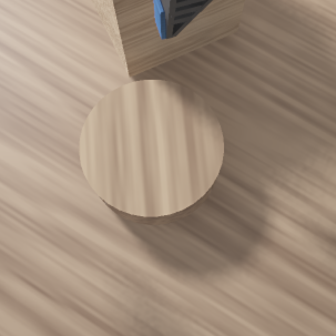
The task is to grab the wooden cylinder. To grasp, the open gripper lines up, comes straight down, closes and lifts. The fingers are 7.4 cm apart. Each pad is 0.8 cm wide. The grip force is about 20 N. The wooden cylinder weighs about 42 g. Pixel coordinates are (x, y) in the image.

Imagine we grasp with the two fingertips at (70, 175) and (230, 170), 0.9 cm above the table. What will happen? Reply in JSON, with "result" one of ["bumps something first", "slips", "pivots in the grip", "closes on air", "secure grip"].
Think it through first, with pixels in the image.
Way in: clear.
The fingers overlap it by 1.3 cm from their tips.
Width at the pads: 6.1 cm
Once gripped, the pads press on it about 10° from head-on.
Weight: about 42 g
Center of mass: (153, 153), 0.8 cm horizontally from the middle of where it's gripped
The pads can hold that.
Answer: {"result": "secure grip"}
